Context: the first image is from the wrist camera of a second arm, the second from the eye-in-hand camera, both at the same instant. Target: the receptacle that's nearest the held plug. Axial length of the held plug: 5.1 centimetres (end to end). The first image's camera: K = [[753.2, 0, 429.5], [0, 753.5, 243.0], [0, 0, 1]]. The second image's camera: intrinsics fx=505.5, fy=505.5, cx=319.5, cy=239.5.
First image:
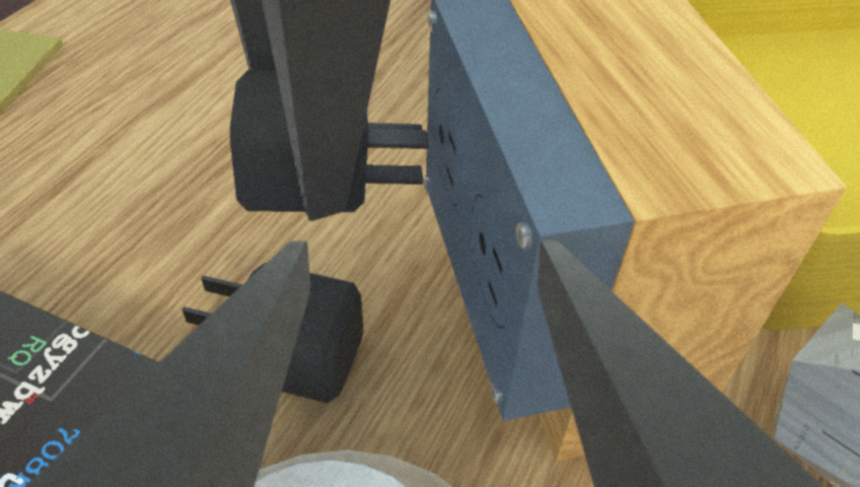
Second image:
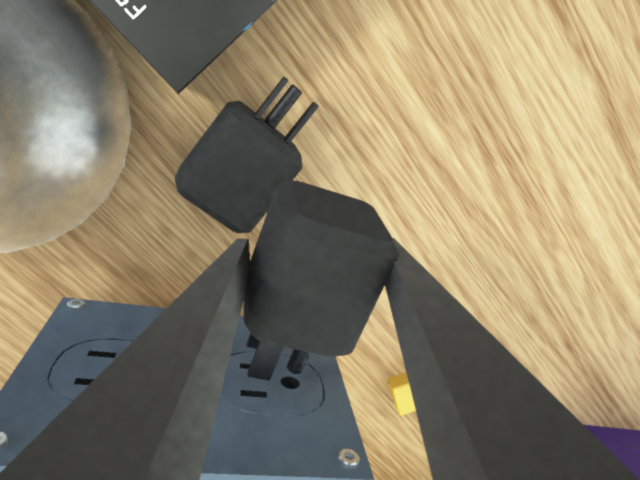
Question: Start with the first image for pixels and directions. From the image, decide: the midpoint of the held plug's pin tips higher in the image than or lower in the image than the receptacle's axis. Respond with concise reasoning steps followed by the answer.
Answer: Tip at (423,145), receptacle at (446,147)
Gap along the axis ≈ 6.7 mm
Pushed straight in, it lands at (446,142)
Its miss has a component of 5.1 px up in the image
Scale that way ≈ 3.59 px/mm
Offset = 5.1 / 3.59 = 1.4 mm
Answer: higher
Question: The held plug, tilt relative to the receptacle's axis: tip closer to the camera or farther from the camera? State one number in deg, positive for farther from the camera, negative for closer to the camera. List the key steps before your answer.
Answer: If it were straight, the held plug would be seen about 80° from end-on
It's seen about 82° from end-on
Its tail end leans 82 - 80 = 2° farther from the camera, so its tip points closer to the camera
Answer: -2
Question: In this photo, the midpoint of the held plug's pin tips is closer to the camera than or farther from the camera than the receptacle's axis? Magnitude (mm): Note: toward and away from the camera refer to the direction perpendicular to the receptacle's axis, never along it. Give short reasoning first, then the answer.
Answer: The first image: tip at (423,145), receptacle at (446,147)
The second image: tip at (274,365), receptacle at (270,381)
Let g be the gap along the axis, d the offset away from the first image's camera, and s the offset downward in the first image
s ≈ -1.4 mm
In the first image it looks 6.3 mm out along the axis: 0.98 g + 0.21 d = 6.3
In the second image it looks 0.3 mm across the axis (right is positive): 0.61 d - 0.8 s = 0.3
Solving: g = 6.7 mm, d = -1.3 mm
Answer: 1.3 mm closer
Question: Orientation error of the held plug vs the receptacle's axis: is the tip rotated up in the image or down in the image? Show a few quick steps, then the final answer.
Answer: Tip at (423,145)
50 mm back along its center line: (239,141)
If it were straight, that would be at (240,170)
The difference has a component of 29.7 px up in the image
At about 3.78 px/mm, that's 29.7 / 3.78 = 7.9 mm
Its tail end leans asin(7.9 / 50) = 9° that way, so its tip points down in the image
Answer: down
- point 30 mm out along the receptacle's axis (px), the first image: (340,162)
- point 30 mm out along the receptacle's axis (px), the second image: (289,290)
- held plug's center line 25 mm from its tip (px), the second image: (304,293)
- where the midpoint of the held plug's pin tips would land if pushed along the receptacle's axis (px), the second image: (270,385)
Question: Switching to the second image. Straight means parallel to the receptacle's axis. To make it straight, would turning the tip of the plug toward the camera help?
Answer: Yes
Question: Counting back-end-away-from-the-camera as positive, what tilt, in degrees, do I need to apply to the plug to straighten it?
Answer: 3 degrees
